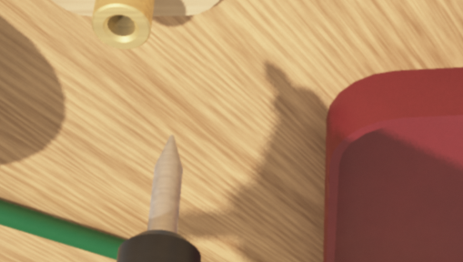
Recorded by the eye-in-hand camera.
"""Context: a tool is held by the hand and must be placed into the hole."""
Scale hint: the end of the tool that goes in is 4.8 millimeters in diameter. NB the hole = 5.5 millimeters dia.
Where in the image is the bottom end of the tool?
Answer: (172, 136)
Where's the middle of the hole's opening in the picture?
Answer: (121, 28)
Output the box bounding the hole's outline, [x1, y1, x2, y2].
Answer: [106, 17, 135, 39]
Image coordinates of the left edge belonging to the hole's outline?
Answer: (106, 26)
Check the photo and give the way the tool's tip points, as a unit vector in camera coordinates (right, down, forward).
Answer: [0.02, -0.83, 0.56]
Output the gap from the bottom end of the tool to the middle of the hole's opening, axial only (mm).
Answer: 27.8
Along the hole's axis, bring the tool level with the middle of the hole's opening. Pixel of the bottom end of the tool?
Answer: (181, 26)
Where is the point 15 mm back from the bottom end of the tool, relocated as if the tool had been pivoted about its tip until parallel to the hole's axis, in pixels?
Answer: (166, 207)
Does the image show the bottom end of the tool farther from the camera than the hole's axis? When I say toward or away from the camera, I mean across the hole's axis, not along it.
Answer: No
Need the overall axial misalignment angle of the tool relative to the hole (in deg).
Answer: 1
